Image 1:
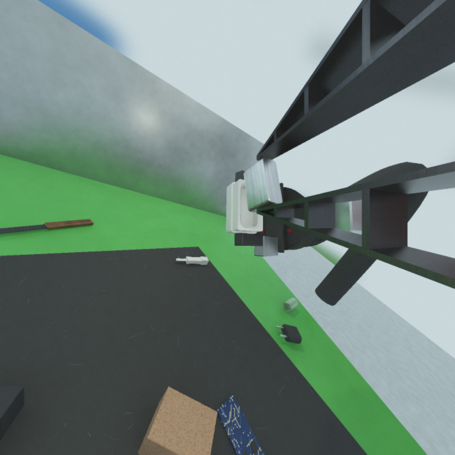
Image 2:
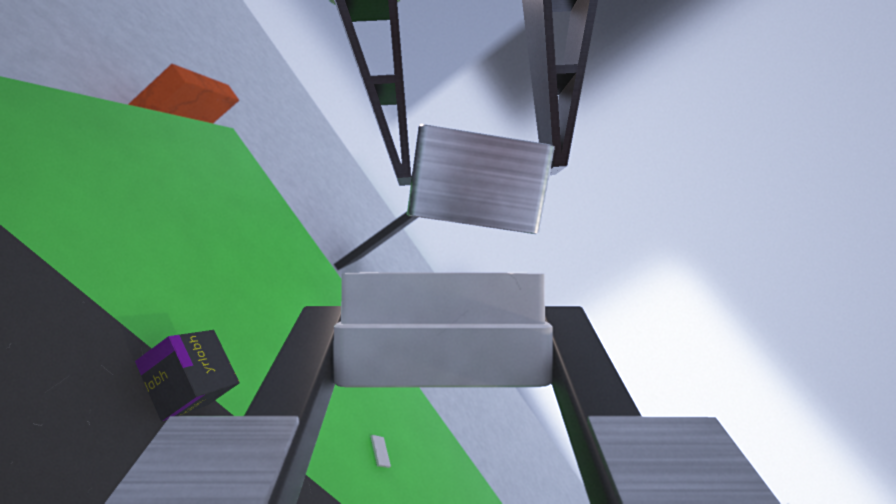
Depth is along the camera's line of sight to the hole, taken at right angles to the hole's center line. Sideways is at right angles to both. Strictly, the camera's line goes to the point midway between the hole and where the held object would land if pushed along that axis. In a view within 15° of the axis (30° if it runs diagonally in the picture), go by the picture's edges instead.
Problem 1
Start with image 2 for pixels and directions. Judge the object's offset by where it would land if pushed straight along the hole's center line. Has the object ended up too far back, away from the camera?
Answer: Yes
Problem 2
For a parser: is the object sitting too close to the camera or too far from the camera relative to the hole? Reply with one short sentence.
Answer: It is too far from the camera.
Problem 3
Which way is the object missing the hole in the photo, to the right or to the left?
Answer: It's missing it to the right.
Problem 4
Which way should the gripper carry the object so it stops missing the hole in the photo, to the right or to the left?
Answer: It should carry it to the left.
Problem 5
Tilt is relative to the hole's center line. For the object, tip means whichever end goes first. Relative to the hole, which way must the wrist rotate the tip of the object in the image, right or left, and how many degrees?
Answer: Right, 9 degrees
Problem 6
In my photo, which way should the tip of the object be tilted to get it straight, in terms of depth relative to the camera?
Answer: Toward the camera
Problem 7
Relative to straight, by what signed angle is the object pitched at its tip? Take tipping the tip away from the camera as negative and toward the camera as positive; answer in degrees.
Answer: -10°
